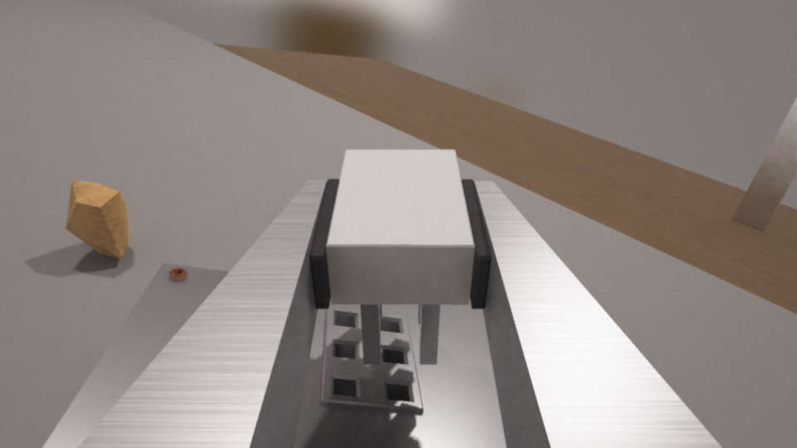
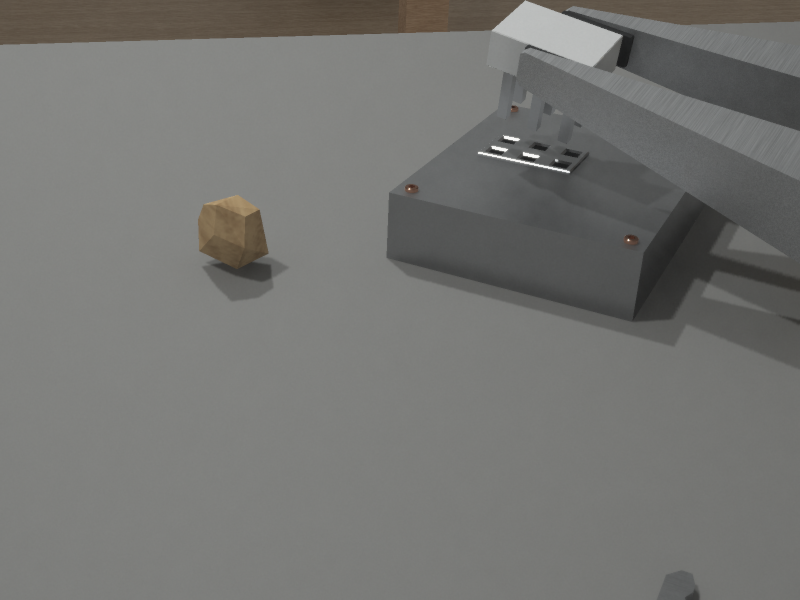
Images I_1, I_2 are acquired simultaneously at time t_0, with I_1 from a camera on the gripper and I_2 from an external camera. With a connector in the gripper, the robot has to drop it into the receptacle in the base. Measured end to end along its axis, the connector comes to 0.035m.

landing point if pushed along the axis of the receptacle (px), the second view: (538, 147)

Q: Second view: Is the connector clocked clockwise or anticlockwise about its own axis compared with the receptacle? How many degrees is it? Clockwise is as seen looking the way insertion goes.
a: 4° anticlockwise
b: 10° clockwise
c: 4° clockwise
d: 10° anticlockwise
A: c
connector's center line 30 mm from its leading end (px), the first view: (400, 211)

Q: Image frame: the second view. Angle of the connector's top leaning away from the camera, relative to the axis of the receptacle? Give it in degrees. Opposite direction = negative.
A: -15

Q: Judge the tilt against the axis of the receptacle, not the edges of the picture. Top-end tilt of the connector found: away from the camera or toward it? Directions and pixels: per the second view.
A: The top end is tilted 15° toward the camera.
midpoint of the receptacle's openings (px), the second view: (534, 151)
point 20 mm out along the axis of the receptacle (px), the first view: (387, 282)
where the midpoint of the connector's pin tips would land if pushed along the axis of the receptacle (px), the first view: (391, 353)
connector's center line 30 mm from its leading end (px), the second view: (555, 46)
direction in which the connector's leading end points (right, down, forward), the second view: [-0.07, 0.71, 0.70]
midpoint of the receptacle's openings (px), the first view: (370, 351)

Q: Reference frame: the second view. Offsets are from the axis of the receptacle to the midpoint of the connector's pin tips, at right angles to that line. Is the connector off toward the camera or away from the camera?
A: away from the camera

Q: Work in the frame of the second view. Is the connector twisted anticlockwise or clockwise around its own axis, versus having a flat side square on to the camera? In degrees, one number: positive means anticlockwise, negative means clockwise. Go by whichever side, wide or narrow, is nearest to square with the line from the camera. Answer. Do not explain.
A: -20
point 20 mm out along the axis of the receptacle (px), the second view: (539, 97)
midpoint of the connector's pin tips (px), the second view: (541, 119)
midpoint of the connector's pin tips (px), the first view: (400, 318)

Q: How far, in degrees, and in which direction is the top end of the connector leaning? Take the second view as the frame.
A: 4° to the right

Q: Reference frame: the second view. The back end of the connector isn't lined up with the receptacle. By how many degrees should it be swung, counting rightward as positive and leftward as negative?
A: -4°
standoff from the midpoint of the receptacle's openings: 0.0104 m
